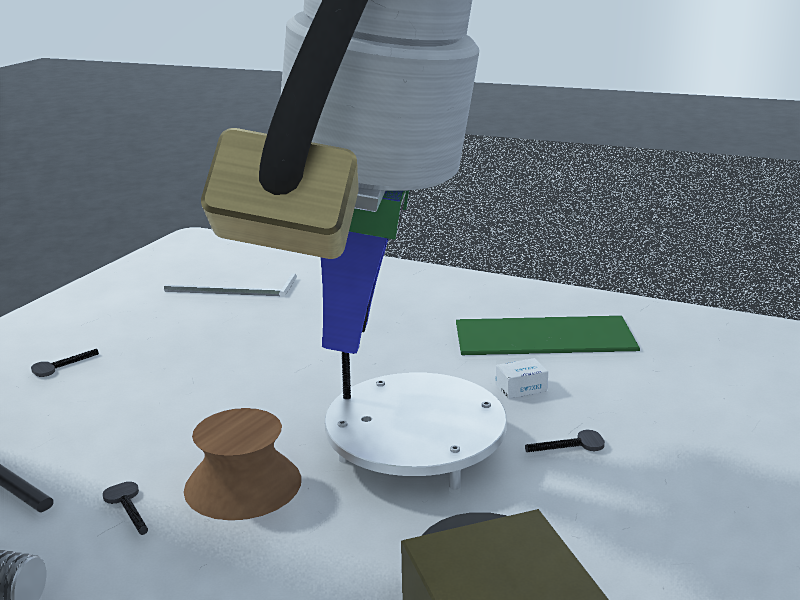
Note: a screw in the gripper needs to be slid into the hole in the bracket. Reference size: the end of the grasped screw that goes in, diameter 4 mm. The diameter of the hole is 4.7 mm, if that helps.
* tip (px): (347, 398)
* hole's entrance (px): (366, 418)
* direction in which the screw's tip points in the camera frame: [0.02, 0.96, 0.29]
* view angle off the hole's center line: 58.9°

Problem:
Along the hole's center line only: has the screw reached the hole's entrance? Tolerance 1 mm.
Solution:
yes
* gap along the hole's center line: 0 mm
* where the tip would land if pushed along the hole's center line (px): (347, 398)
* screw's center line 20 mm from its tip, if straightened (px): (345, 360)

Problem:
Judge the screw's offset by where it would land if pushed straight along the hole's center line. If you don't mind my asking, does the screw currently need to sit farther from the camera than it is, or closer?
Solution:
closer

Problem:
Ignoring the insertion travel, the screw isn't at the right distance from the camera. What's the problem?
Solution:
It's too far from the camera.

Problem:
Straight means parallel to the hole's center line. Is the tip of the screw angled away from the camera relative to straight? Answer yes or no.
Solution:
no
